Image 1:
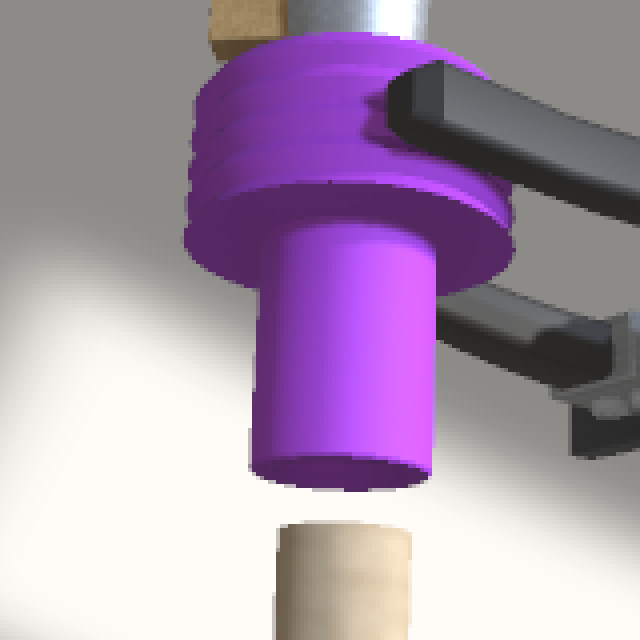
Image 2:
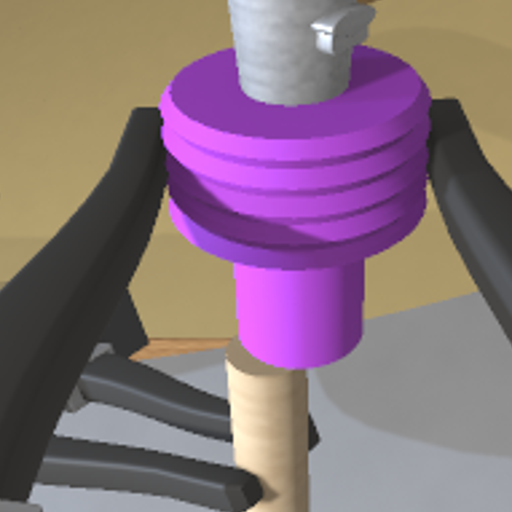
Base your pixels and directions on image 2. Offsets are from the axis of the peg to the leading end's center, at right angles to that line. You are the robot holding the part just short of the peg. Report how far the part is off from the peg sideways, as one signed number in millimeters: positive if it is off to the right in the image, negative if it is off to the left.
+5.1 mm

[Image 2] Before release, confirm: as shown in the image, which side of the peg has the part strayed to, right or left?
Right

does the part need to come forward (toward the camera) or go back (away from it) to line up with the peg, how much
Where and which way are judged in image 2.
back, 3.0 mm
